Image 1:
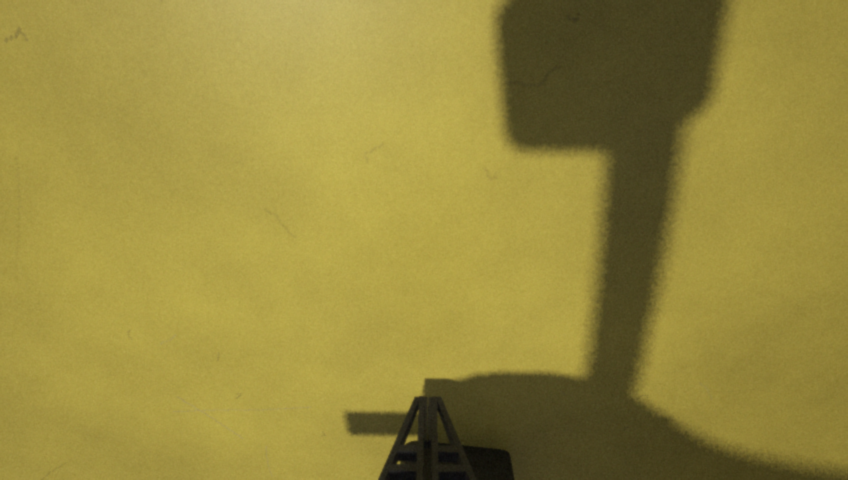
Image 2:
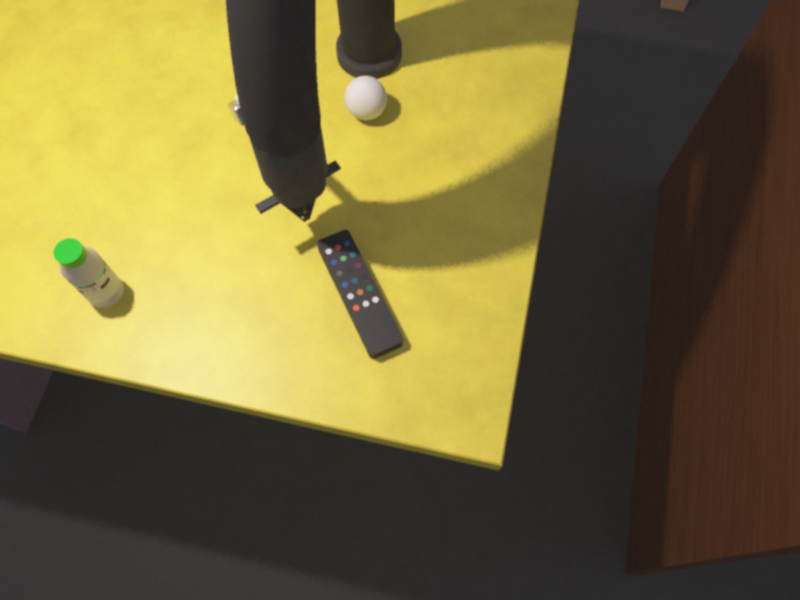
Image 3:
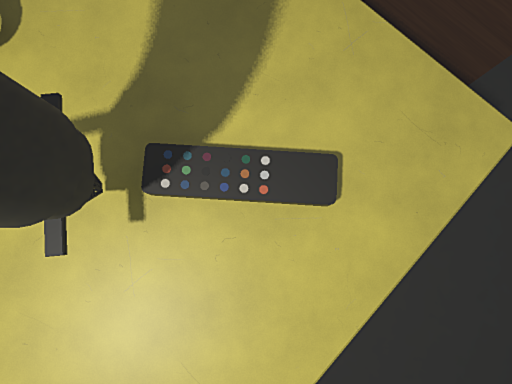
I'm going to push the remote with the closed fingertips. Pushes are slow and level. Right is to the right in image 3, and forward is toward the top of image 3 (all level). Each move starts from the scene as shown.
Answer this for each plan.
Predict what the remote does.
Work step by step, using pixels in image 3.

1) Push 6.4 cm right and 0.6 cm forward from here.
Center of mass: (240, 175)
Path: (100, 188) to (176, 181)
The line of the push goes through the center of mass.
That leaves almost no lever to turn it.
Answer: It slides along with almost no turn.

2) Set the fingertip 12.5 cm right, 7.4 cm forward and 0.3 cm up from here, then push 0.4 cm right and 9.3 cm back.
Center of mass: (240, 175)
Path: (251, 101) to (255, 211)
Looking along the push, its line passes 1.1 cm left of the center of mass.
Pushing on the left turns it clockwise.
Answer: It slides, and turns clockwise by about 35° (seen from above).
